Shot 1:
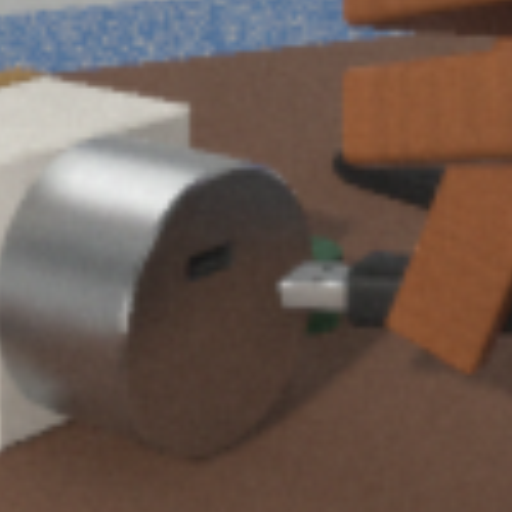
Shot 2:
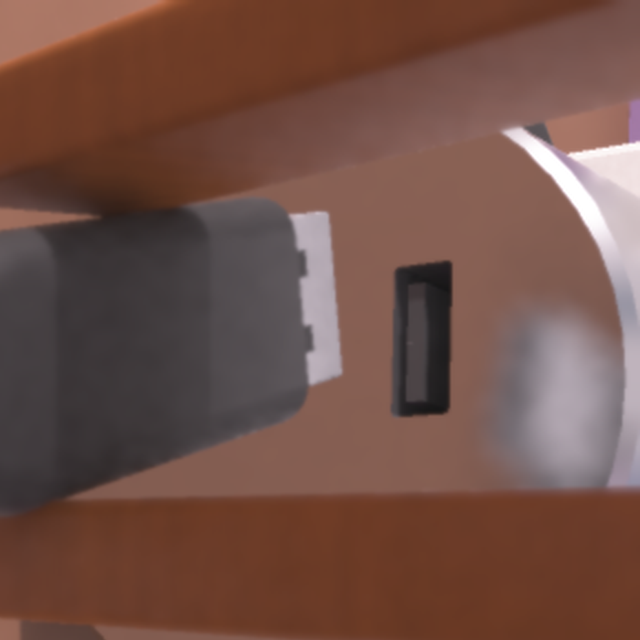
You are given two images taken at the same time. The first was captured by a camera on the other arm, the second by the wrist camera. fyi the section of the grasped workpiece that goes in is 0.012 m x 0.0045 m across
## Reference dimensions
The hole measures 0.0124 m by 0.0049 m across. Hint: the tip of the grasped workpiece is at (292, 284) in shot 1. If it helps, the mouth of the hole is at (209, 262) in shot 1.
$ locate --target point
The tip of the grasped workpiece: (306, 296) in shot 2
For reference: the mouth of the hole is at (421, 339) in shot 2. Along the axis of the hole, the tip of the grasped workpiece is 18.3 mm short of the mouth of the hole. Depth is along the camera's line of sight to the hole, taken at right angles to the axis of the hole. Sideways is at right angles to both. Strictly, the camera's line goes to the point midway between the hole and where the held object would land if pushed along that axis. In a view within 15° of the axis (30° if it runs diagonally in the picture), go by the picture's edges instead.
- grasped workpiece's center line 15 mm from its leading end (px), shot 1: (376, 289)
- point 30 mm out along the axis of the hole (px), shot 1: (348, 299)
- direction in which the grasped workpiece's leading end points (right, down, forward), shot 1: [-0.90, -0.03, 0.43]
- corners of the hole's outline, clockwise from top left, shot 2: (394, 267), (452, 259), (449, 413), (390, 418)
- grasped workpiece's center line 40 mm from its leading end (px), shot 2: (24, 363)
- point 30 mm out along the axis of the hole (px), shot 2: (222, 264)
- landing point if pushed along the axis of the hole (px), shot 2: (421, 339)
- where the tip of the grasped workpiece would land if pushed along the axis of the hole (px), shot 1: (209, 262)
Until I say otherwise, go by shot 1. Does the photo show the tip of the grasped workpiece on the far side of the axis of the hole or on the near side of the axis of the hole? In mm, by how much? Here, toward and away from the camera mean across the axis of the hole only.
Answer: 0 mm
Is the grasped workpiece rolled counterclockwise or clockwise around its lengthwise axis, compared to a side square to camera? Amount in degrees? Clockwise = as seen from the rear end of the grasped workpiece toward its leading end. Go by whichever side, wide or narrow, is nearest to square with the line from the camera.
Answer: Hard to tell from this view: probably between 4.0° counterclockwise and 34.0° counterclockwise. A closer look or another angle would help.
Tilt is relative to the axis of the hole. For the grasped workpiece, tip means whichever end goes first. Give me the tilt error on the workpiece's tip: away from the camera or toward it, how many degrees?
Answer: Toward the camera, 13.6°
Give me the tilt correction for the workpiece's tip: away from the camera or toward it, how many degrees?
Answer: Away from the camera, 13.6°
